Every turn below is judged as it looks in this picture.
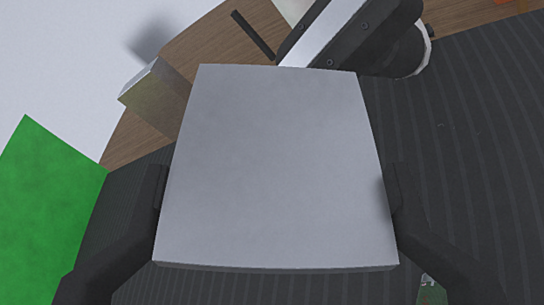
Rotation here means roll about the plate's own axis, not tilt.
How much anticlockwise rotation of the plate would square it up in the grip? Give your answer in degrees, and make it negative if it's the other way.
4.1
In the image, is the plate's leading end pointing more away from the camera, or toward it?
away
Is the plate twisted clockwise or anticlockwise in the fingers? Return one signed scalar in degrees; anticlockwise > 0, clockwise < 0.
-4.1
